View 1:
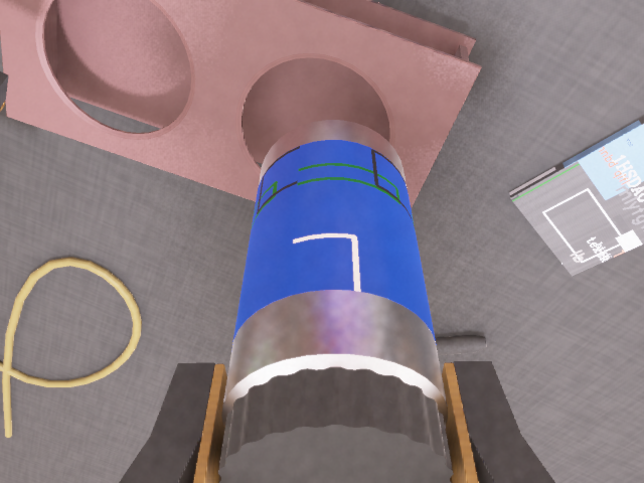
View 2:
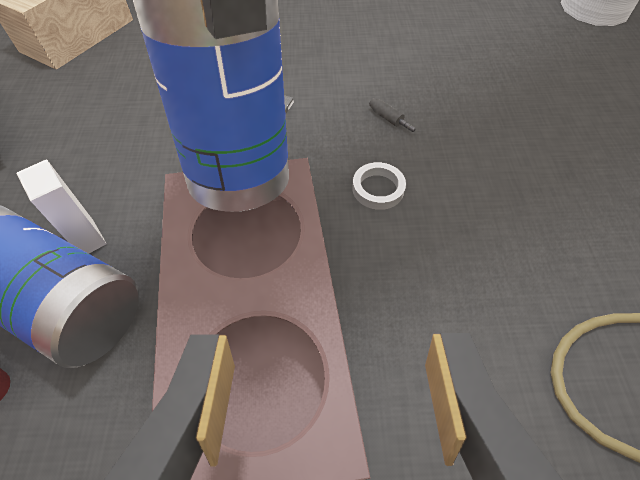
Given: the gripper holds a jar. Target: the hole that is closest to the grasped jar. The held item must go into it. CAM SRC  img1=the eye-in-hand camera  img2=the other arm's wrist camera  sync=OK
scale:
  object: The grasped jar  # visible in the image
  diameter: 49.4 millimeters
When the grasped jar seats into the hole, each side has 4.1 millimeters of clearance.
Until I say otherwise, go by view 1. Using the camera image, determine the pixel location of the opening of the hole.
[313, 134]
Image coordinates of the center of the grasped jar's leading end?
[331, 180]
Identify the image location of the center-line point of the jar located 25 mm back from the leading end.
[332, 227]
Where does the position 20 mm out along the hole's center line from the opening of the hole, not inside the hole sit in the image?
[304, 159]
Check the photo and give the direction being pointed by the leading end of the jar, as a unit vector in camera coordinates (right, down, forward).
[0.01, -0.66, 0.75]
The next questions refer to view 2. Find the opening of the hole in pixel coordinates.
[246, 229]
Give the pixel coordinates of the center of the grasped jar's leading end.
[239, 180]
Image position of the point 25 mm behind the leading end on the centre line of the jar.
[231, 136]
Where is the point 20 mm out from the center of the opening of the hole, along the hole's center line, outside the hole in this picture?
[240, 205]
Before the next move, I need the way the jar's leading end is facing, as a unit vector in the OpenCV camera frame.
[0.00, 0.68, 0.73]
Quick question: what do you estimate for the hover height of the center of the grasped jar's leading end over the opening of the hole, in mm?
26 mm
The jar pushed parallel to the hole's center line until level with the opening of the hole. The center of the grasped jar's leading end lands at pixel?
[246, 211]
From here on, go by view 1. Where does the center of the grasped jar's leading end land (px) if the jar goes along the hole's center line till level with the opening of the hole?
[341, 146]
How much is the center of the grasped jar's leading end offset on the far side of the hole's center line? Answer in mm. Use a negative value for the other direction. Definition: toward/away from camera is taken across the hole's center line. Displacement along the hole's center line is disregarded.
1
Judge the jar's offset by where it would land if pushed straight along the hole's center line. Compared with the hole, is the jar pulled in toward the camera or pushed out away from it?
Pushed out
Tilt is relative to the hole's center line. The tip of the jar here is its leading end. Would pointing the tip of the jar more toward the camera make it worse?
Yes
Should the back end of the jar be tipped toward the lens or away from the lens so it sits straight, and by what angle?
Toward the lens, 1.8°
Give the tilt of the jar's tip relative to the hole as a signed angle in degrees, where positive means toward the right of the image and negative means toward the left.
-9.6°
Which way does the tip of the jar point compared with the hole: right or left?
Left
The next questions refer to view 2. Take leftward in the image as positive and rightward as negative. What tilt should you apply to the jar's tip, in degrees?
-2.9°
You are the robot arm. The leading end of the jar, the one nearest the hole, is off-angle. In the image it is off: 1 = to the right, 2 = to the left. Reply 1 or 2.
2
